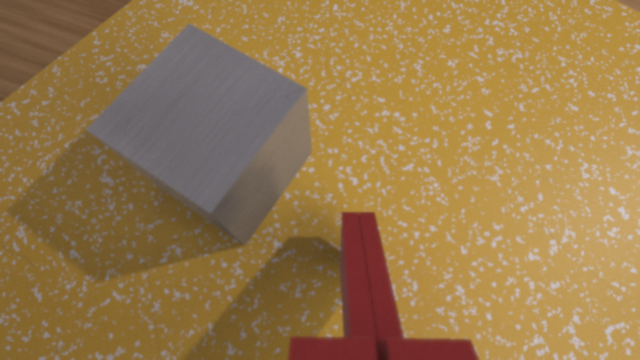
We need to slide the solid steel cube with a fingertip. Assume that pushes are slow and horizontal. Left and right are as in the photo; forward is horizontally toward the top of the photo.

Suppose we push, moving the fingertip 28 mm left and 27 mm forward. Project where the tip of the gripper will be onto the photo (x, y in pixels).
(273, 160)

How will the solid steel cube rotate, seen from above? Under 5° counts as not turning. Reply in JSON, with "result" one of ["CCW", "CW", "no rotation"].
{"result": "CCW"}
